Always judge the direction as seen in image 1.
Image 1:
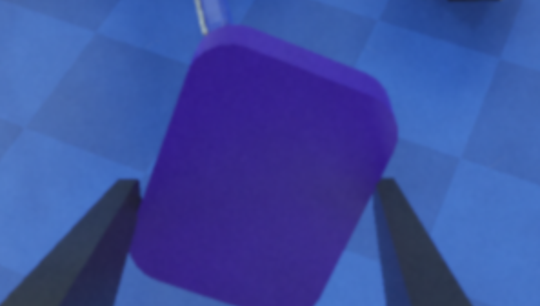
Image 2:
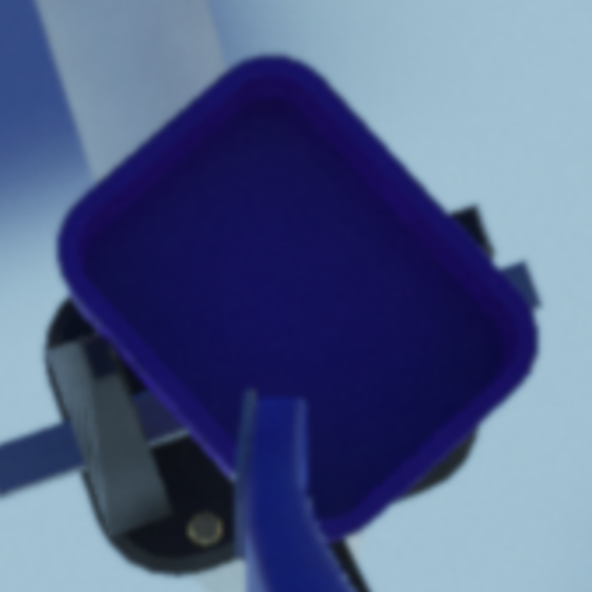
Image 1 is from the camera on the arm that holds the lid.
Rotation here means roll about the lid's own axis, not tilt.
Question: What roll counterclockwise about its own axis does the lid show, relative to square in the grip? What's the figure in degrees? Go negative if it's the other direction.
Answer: -22

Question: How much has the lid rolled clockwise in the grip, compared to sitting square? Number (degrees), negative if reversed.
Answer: 22
